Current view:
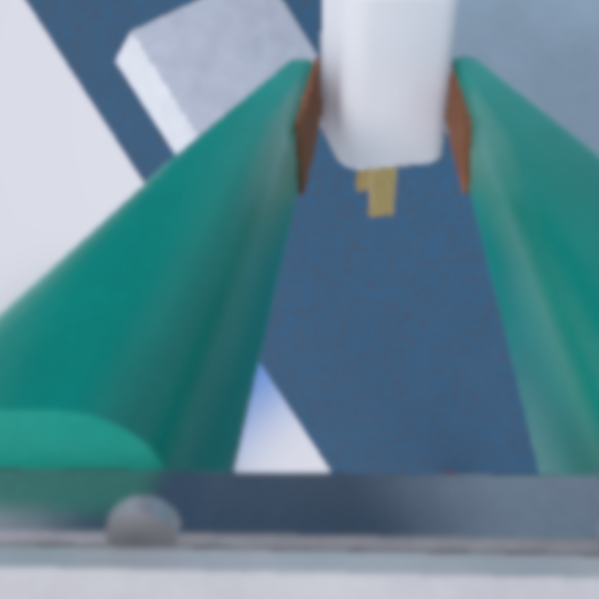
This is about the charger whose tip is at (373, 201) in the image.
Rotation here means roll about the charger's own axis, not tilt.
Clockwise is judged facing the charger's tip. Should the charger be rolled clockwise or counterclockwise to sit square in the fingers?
counterclockwise
